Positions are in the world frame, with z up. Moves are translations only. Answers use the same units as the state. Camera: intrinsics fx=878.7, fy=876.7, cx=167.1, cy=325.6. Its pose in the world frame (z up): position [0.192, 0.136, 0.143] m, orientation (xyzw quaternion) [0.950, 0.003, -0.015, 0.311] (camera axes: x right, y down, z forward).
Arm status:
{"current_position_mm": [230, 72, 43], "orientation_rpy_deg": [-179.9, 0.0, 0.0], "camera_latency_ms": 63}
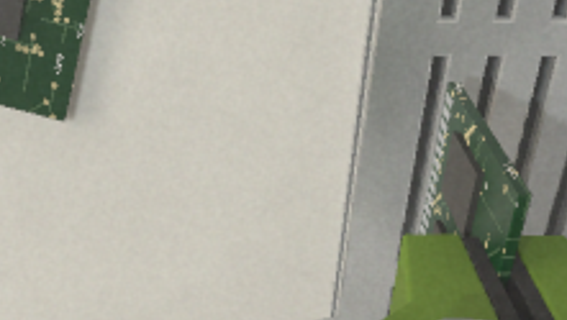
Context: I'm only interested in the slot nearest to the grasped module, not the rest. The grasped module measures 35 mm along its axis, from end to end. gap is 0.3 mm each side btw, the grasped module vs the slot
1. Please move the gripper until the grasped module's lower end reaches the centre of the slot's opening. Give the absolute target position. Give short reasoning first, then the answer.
Now at [230, 72, 43]
Move by [0, 0, -9]
x: 230 + 0 = 230
y: 72 + 0 = 72
z: 43 - 9 = 34
=> [230, 72, 34]
